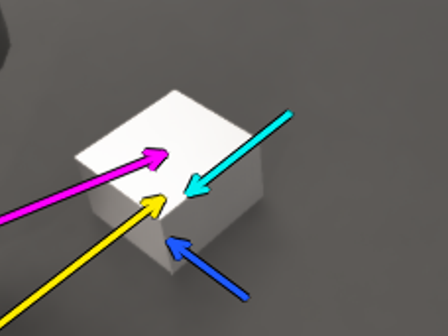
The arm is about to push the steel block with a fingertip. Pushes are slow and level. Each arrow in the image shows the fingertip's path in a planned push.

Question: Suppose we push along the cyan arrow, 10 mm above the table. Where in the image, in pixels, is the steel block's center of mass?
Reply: (173, 177)

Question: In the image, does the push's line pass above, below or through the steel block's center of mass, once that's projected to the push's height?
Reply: Below it

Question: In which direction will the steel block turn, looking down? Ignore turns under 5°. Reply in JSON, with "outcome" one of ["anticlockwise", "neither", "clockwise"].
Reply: {"outcome": "clockwise"}
